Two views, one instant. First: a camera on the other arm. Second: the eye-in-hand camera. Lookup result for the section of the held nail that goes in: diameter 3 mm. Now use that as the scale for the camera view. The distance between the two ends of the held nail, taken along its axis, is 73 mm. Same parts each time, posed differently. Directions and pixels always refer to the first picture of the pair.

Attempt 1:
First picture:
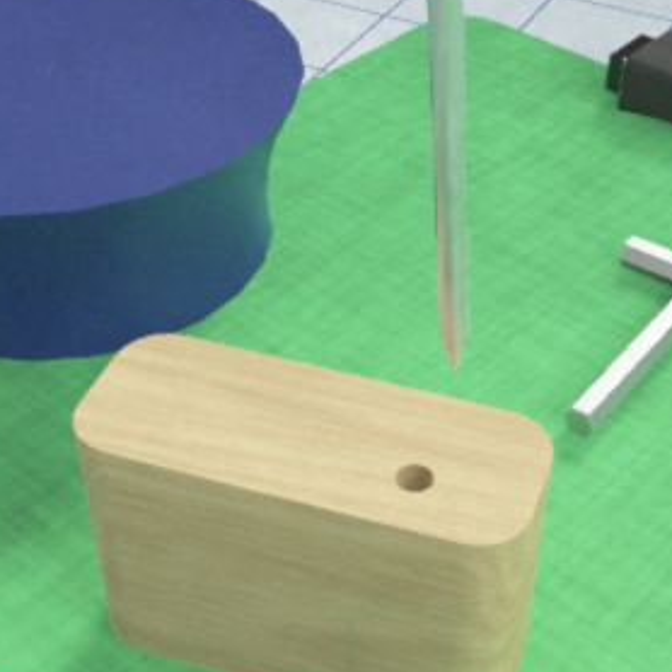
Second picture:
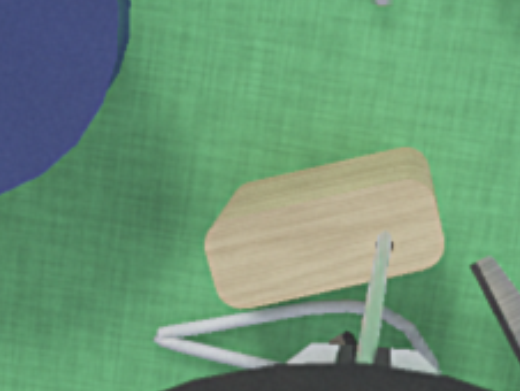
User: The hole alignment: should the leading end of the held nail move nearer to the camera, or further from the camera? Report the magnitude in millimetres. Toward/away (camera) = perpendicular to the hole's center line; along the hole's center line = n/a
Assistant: nearer, 6 mm

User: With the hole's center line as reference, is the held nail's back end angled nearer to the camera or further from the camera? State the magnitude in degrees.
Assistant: nearer, 2°

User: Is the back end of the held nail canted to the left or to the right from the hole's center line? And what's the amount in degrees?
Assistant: left, 4°

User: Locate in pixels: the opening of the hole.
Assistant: (414,478)

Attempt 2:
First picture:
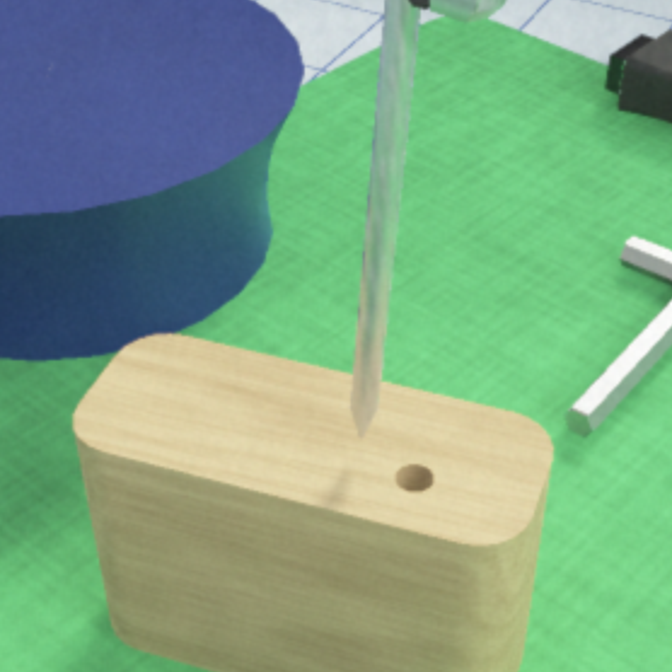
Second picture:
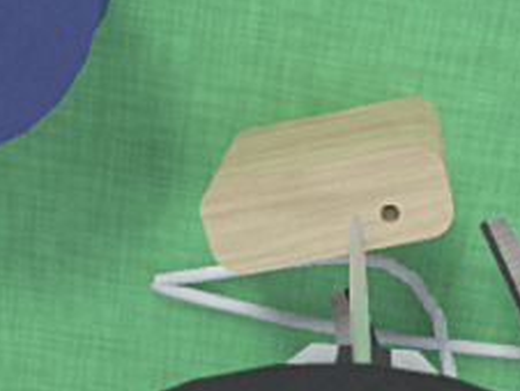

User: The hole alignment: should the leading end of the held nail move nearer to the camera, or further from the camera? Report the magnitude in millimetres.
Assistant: nearer, 4 mm

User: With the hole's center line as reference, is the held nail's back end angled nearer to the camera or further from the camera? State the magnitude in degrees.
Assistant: nearer, 2°

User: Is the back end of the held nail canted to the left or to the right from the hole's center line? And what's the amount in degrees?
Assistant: right, 4°

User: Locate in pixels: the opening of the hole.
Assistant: (414,478)

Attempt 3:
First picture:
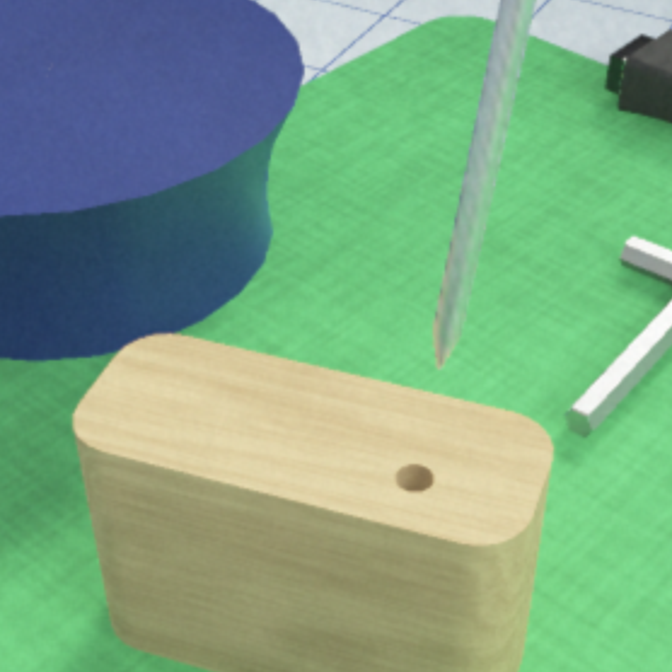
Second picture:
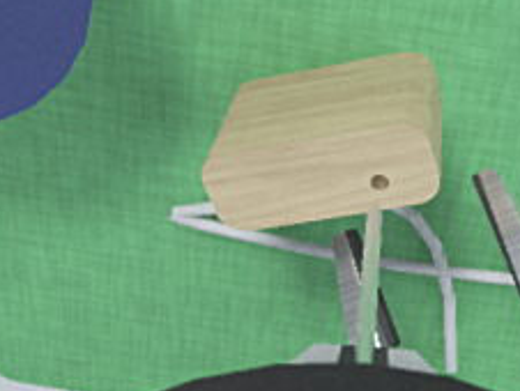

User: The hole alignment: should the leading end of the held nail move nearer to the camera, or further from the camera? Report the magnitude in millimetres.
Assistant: nearer, 3 mm

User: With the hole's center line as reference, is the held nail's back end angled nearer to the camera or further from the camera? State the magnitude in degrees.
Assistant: further, 7°

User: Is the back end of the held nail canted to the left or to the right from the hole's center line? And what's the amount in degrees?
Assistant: right, 7°

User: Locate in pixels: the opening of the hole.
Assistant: (414,478)

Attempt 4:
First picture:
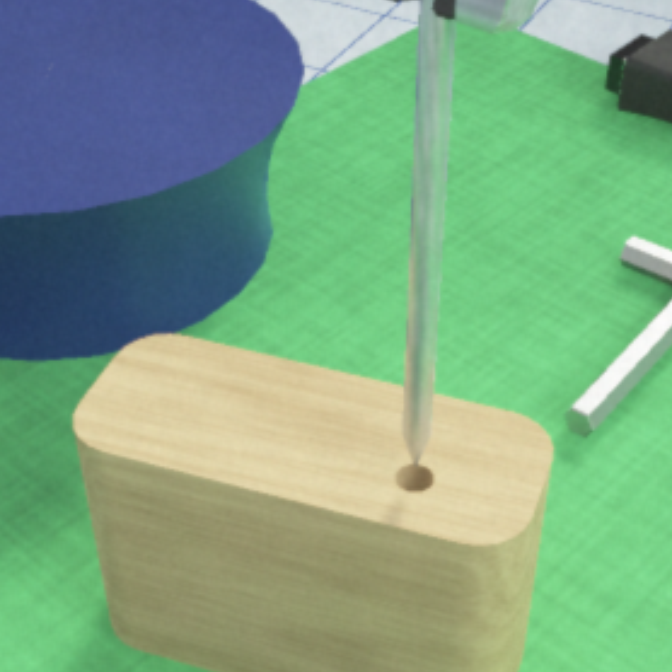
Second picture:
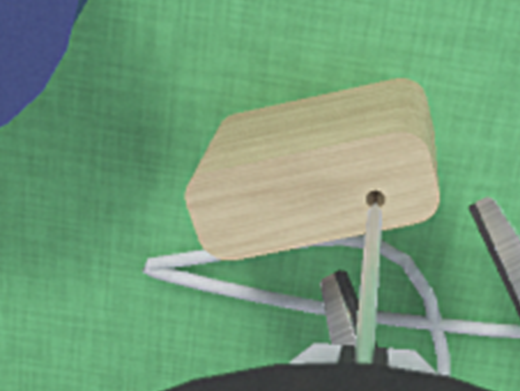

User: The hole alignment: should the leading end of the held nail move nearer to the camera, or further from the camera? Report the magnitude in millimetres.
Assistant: 0 mm

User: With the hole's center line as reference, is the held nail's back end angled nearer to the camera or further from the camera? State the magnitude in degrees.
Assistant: 0°

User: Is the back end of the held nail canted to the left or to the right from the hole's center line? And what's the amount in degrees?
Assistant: 0°

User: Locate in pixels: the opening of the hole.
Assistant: (414,478)

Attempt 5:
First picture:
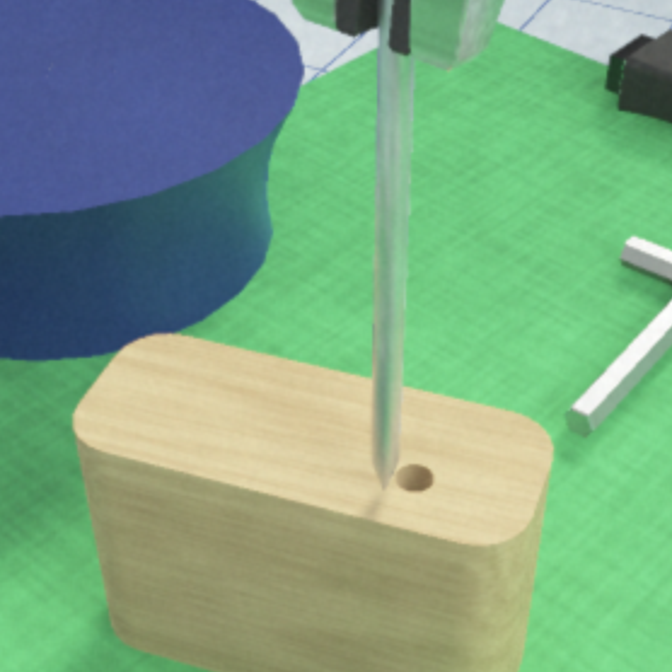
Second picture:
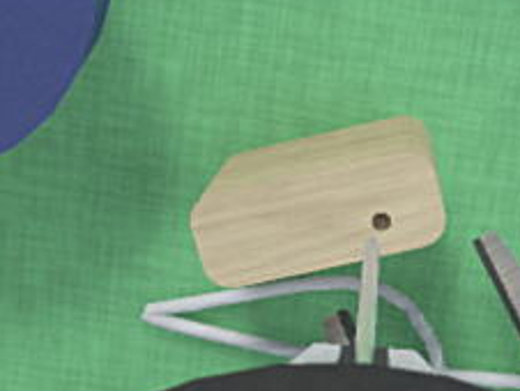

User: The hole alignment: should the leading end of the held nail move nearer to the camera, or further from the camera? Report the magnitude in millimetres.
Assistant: further, 2 mm

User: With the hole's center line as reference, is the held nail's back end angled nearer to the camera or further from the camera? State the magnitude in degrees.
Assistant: 0°

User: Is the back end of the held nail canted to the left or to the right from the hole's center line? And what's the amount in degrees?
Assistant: 0°

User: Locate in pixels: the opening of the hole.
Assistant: (414,478)

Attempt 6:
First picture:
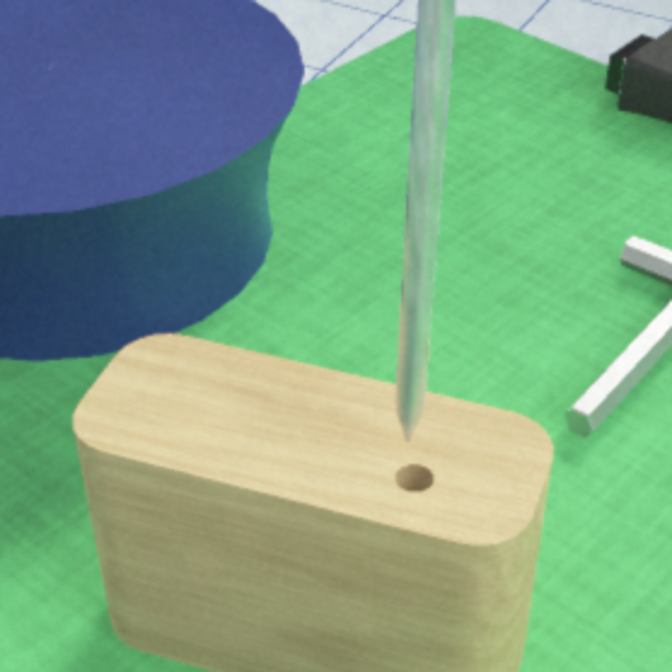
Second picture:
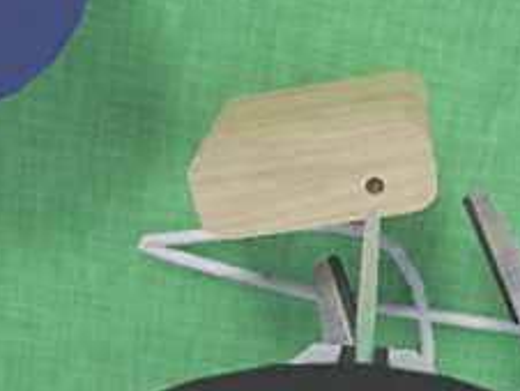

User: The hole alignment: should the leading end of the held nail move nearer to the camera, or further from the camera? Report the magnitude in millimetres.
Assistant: further, 1 mm

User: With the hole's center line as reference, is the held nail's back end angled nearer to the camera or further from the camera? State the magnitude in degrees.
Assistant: further, 1°

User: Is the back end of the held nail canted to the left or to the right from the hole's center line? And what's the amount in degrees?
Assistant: right, 1°

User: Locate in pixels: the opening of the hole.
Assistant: (414,478)
